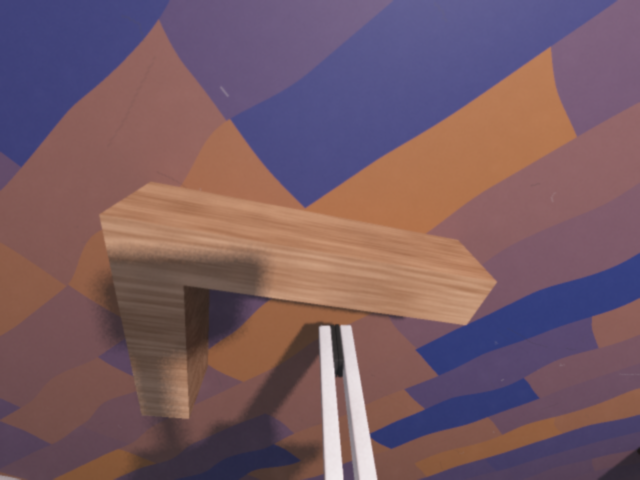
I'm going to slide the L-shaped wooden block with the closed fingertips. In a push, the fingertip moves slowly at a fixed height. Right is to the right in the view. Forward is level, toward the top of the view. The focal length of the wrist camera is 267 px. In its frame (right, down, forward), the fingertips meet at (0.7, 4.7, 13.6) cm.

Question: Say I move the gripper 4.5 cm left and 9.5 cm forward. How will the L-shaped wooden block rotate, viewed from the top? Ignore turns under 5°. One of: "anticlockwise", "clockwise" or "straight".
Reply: anticlockwise
